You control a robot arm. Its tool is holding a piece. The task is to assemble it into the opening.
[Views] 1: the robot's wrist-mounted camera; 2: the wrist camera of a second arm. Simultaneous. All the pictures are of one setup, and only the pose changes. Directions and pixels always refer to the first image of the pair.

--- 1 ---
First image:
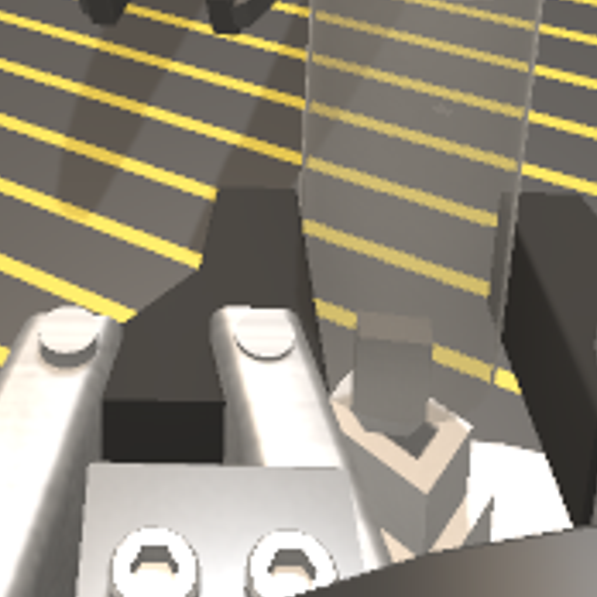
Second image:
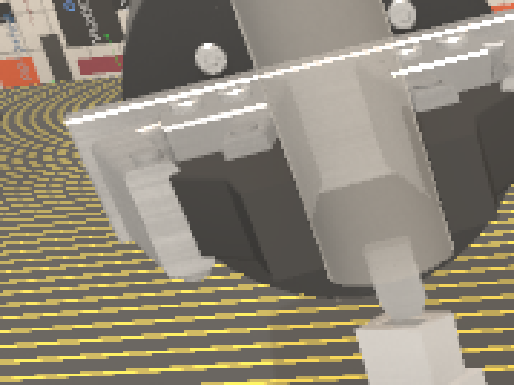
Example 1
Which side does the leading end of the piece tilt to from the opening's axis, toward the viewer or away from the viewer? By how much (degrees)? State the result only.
Toward, 7°

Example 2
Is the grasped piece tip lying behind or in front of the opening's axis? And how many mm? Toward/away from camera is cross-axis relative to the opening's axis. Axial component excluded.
In front, 1.2 mm
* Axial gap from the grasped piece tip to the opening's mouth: 0.4 mm

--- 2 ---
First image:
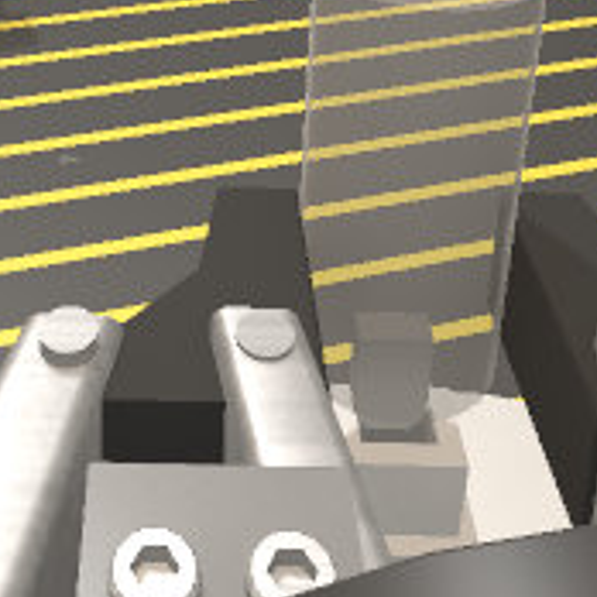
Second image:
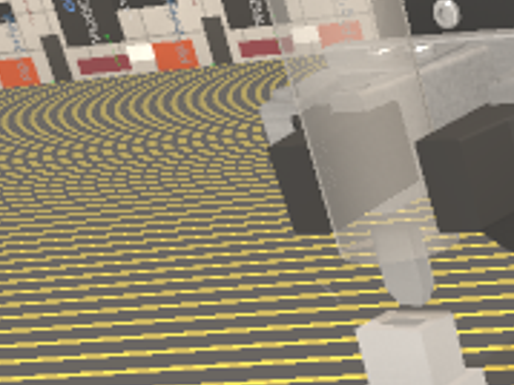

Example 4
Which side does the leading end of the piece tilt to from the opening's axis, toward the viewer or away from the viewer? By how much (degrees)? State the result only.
Toward, 2°

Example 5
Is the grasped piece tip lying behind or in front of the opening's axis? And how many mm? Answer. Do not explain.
In front, 2.0 mm
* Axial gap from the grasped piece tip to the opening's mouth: 2.5 mm

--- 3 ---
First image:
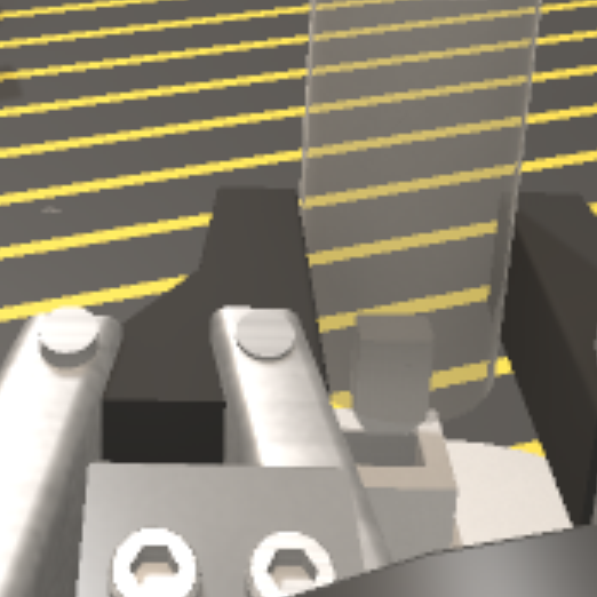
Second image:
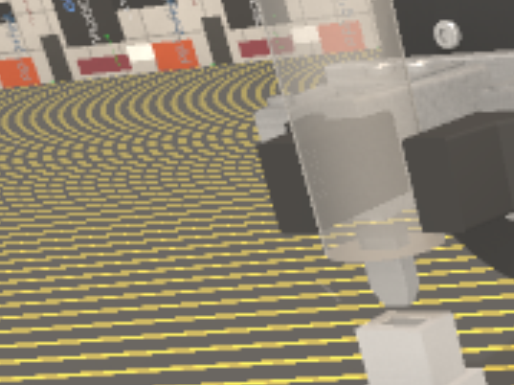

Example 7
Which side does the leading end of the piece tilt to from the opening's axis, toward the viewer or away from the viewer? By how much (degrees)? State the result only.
0°

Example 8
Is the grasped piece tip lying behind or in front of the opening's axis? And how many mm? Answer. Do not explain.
0.0 mm
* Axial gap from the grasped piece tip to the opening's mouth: 2.7 mm

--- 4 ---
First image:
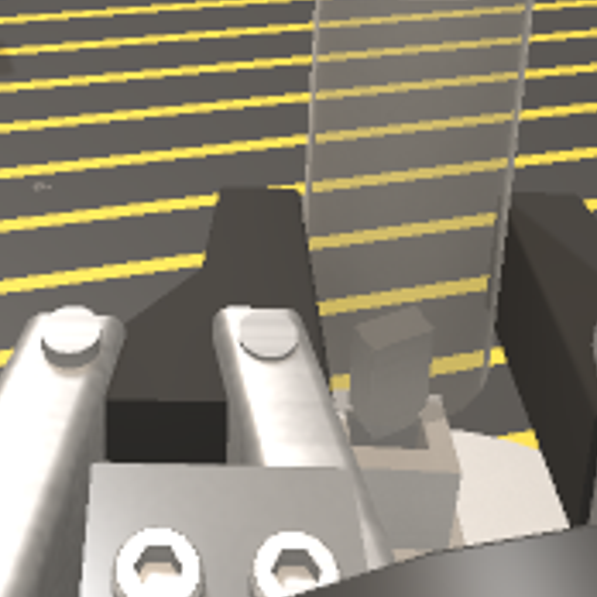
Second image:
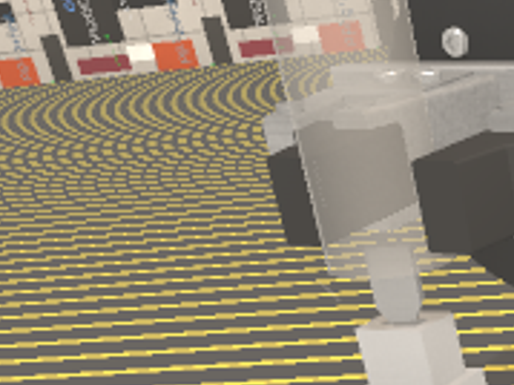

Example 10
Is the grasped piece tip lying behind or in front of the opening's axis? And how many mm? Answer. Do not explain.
0.0 mm
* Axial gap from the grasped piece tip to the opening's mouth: 0.3 mm
